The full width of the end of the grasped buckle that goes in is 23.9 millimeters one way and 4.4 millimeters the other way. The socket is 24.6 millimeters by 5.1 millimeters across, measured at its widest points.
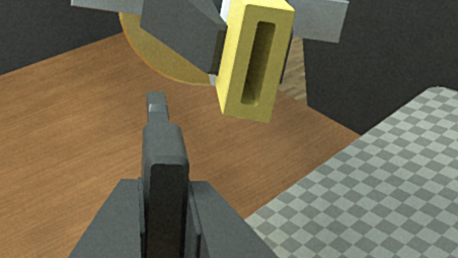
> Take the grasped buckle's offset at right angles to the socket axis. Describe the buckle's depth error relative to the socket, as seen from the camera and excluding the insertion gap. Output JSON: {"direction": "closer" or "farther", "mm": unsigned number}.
{"direction": "farther", "mm": 4}
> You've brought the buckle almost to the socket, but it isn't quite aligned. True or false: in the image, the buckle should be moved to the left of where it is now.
False
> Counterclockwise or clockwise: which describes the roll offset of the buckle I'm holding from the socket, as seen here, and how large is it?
Counterclockwise, 7°.
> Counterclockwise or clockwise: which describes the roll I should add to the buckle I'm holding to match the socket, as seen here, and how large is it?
Clockwise, 7°.
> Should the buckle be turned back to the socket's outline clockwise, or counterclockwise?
clockwise
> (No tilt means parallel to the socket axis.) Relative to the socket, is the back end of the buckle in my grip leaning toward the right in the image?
Yes
